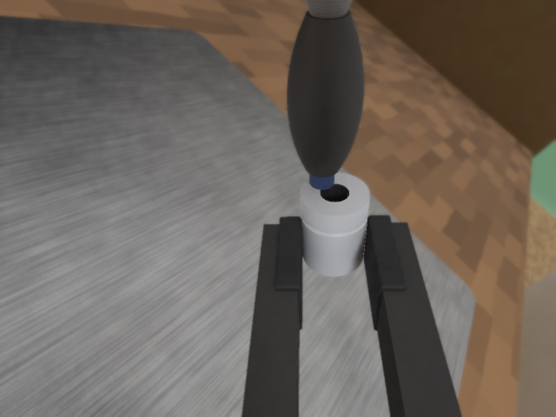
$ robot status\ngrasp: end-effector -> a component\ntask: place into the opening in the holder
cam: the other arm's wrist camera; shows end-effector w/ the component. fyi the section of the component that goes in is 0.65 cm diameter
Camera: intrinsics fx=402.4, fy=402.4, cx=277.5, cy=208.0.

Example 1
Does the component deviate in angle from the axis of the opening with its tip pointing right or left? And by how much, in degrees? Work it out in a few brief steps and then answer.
Tip at [321, 182]
30 mm back along its center line: [325, 70]
If it were straight, that would be at [322, 70]
The difference has a component of 3.8 px right
At about 4.74 px/mm, that's 3.8 / 4.74 = 0.8 mm
Its back end leans asin(0.8 / 30) = 2° that way, so its tip points left
Answer: 2° left
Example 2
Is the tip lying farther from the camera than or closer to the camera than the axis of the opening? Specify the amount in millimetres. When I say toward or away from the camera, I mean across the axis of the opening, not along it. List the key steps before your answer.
Tip at [321, 182], opening at [334, 192]
Gap along the axis ≈ 0.7 mm
Pushed straight in, it lands at [321, 184]
Its miss has a component of 7.8 px farther from the camera
Scale that way ≈ 2.41 px/mm
Offset = 7.8 / 2.41 = 3.2 mm
Answer: 3.2 mm farther
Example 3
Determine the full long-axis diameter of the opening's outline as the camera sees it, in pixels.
27
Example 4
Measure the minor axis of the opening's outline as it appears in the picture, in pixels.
17
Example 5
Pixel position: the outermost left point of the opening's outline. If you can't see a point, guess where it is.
[321, 192]
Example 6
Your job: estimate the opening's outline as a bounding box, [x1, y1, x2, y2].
[321, 184, 348, 201]
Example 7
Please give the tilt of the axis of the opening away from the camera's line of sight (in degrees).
51
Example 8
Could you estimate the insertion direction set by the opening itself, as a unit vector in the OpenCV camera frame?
[0.07, 0.75, 0.66]
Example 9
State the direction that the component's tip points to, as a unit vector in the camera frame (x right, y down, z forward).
[0.04, 0.75, 0.66]
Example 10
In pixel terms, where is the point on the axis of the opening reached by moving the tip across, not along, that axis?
[334, 190]
